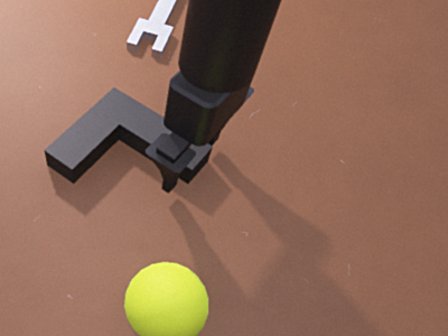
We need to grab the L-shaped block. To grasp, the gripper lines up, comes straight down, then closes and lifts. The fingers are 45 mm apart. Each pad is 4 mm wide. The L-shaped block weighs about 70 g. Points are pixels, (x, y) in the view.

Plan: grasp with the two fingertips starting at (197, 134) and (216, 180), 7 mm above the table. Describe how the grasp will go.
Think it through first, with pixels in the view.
Way in: clear.
The fingers overlap it by 12 mm from their tips.
They meet a corner or a slope.
That's too steep for friction to hold.
Answer: It slips out as the fingers close.
